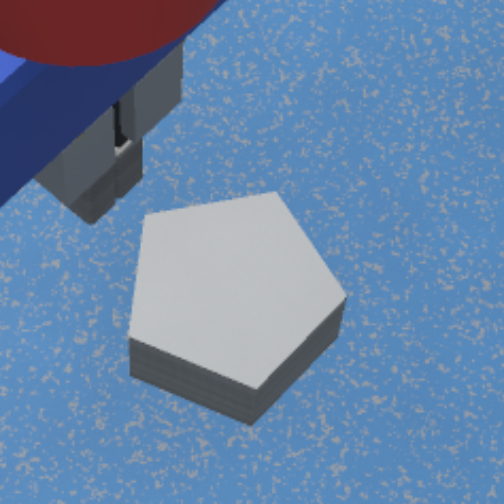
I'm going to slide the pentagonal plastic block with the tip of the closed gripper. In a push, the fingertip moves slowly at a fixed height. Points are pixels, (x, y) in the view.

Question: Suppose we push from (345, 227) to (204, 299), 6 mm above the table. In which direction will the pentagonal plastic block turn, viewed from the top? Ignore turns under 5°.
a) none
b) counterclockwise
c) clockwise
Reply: b
